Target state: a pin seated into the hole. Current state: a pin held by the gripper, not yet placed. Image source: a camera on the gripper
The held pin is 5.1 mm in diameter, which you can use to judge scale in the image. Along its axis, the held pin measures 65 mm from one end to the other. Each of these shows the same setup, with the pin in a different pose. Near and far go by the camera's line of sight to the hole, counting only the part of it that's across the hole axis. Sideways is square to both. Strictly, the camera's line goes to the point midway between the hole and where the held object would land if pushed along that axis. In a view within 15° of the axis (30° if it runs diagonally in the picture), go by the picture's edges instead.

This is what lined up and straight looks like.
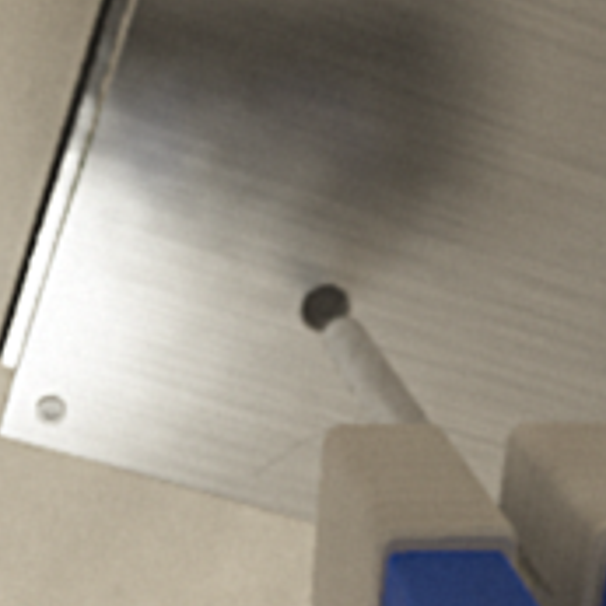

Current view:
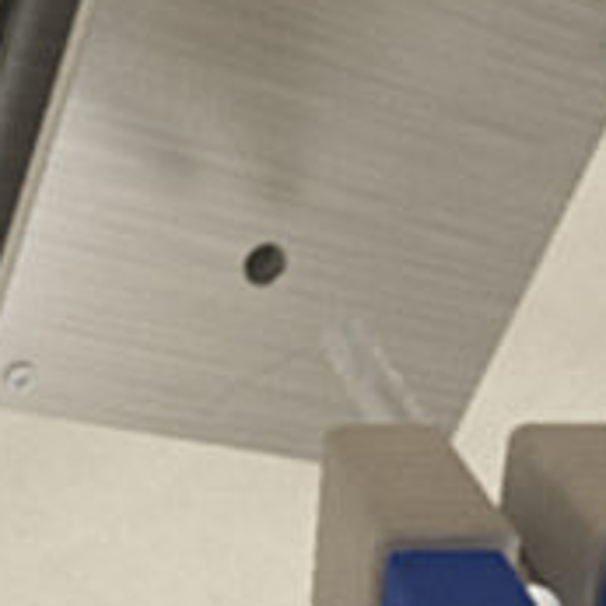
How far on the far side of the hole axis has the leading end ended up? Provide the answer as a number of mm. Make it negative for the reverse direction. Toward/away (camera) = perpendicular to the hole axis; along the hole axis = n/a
-3.6
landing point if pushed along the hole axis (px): (253, 244)

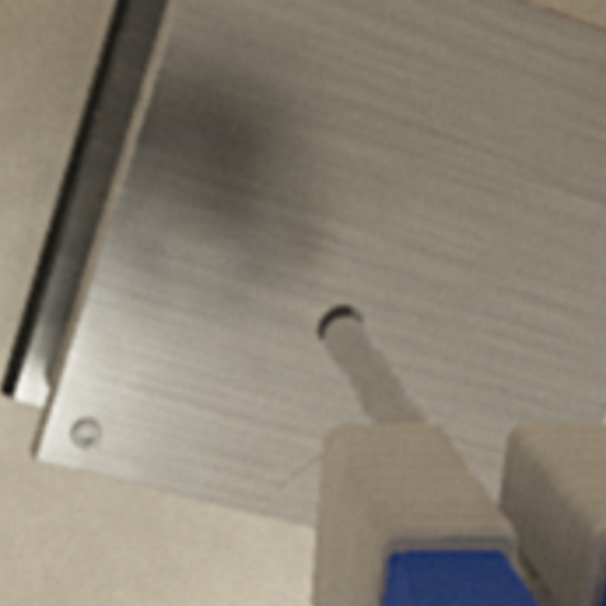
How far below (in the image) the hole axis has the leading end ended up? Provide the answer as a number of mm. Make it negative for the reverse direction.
-4.2
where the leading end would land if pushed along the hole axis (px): (294, 298)

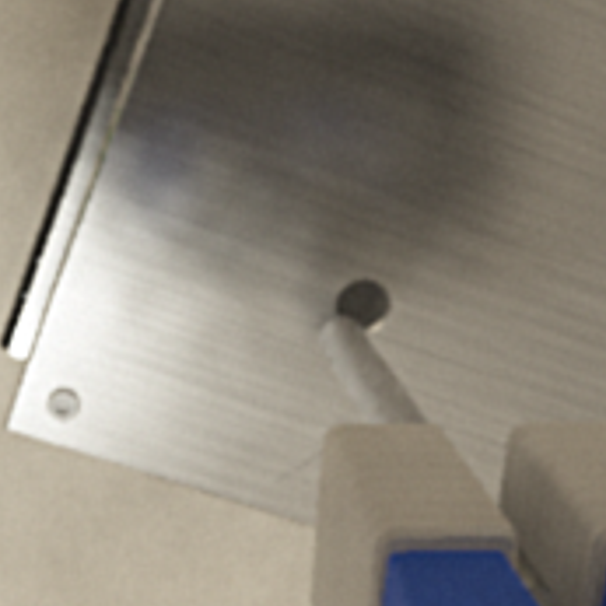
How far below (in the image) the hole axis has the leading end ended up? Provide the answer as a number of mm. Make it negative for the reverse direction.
+3.3
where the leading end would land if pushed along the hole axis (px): (339, 335)

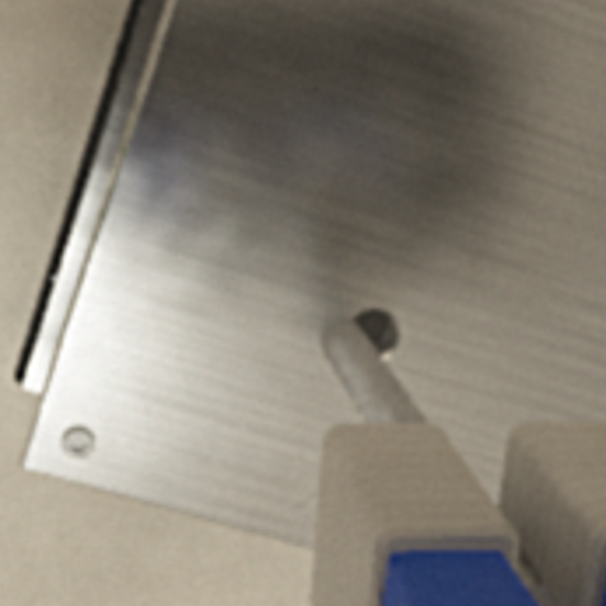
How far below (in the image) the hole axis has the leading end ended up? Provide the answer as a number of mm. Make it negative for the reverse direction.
+0.3
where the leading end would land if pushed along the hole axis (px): (341, 339)

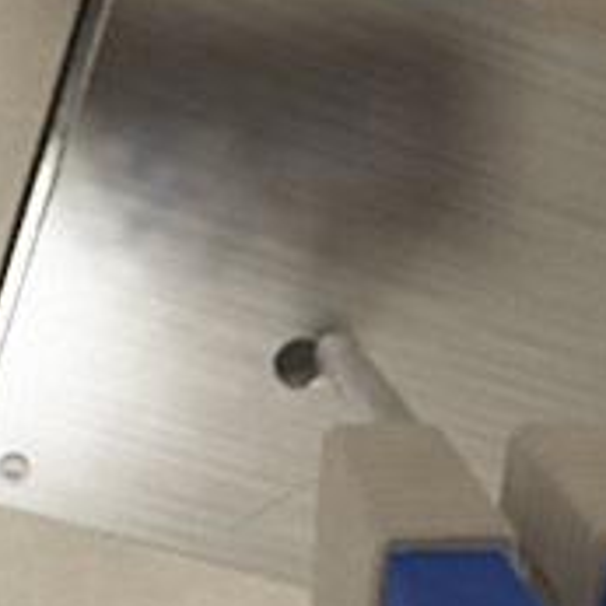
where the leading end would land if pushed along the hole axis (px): (333, 347)
